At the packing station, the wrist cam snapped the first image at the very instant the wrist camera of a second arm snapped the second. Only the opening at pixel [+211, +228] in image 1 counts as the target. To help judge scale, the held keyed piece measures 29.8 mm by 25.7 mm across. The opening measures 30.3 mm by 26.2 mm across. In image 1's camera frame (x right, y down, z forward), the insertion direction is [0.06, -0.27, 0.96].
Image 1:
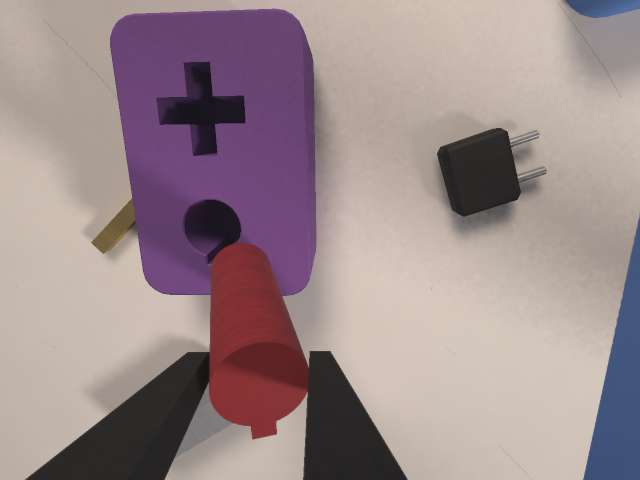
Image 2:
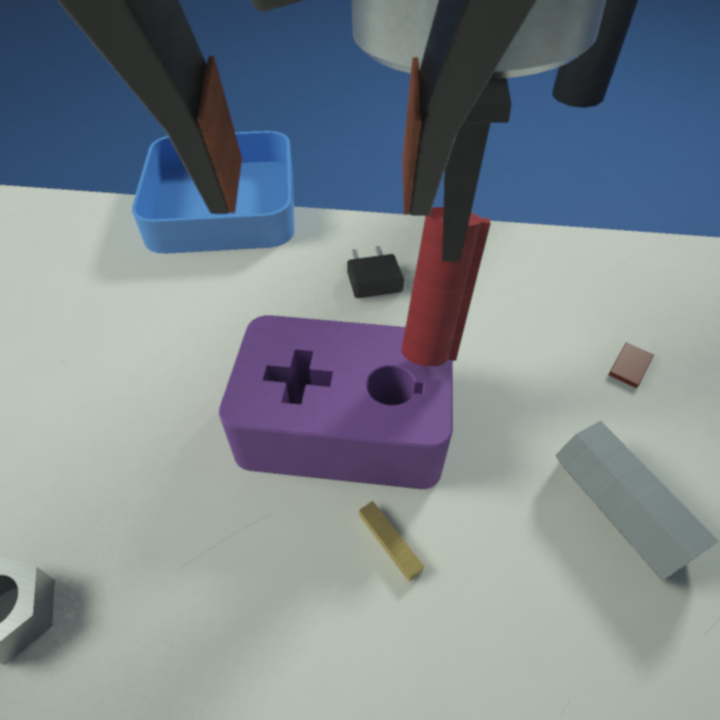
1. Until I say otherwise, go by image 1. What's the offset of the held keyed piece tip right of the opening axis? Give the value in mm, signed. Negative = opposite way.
15

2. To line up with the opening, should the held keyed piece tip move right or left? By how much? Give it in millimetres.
Left, 15 mm

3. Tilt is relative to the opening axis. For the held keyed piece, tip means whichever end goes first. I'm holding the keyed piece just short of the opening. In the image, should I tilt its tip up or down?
Down

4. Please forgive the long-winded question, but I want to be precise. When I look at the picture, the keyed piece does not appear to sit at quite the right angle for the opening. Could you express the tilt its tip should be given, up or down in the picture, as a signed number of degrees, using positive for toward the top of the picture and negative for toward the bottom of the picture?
-4°

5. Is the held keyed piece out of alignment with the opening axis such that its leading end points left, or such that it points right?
Left

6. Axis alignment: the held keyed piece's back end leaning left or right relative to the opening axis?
Right

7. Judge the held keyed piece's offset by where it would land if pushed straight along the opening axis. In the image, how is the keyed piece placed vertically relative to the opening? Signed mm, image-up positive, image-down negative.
-16 mm

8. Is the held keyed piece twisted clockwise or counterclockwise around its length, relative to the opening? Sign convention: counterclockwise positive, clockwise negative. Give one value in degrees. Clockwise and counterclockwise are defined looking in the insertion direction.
0
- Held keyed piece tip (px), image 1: (241,270)
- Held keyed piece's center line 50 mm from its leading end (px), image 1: (252,332)
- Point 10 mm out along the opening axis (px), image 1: (204,233)
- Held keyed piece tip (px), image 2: (424,353)
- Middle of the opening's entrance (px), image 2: (391,384)
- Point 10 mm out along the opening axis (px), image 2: (392,373)
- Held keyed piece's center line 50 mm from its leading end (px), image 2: (442,266)
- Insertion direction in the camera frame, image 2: [-0.01, 0.64, 0.77]
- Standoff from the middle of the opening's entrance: 11 mm
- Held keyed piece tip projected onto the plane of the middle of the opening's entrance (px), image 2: (422,365)
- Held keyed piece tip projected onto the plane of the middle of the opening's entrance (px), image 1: (247,262)
